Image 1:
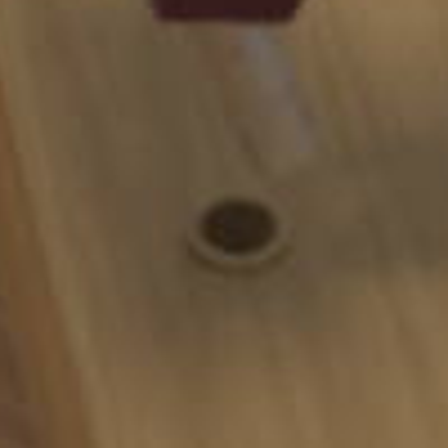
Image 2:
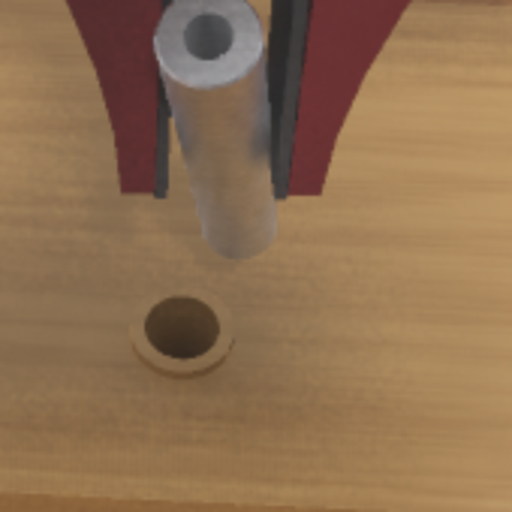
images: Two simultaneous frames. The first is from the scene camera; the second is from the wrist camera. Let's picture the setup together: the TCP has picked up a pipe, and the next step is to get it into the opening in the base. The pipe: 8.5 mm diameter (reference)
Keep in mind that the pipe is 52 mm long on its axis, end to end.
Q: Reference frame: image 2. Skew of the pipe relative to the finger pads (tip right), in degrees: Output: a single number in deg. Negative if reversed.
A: 8
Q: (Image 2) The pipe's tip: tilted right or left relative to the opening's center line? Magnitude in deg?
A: right, 5 deg
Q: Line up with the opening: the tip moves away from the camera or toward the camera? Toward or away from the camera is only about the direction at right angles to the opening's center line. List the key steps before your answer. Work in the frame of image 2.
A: Image 2: tip at (239, 222), opening at (182, 327)
Image 1: tip at (284, 147), opening at (237, 226)
Let g be the gap along the axis, d the offset away from image 2's camera, and s the offset to the right in image 2
s ≈ 5.3 mm
In image 2 it looks 12.0 mm out along the axis: 0.54 g + 0.84 d - 0.02 s = 12.0
In image 1 it looks 8.7 mm out along the axis: 0.71 g + 0.12 d - 0.69 s = 8.7
Solving: g = 16.8 mm, d = 3.6 mm
=> toward
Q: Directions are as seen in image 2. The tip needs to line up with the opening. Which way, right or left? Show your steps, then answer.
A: Tip at (239, 222), opening at (182, 327)
Gap along the axis ≈ 16.8 mm
Pushed straight in, it lands at (228, 305)
Its miss has a component of 44.1 px right
Scale that way ≈ 8.39 px/mm
Offset = 44.1 / 8.39 = 5.3 mm
=> left
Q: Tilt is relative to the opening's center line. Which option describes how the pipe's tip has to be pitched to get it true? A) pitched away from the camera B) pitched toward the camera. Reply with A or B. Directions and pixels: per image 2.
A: B
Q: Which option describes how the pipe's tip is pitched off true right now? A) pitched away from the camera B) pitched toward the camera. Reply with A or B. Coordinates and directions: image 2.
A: A
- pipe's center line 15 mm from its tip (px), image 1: (239, 48)
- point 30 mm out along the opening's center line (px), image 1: (248, 27)
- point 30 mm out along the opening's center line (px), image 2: (195, 170)
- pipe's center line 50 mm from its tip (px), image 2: (210, 46)
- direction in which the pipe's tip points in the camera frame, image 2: [0.10, 0.25, 0.96]
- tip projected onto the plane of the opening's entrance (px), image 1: (277, 256)
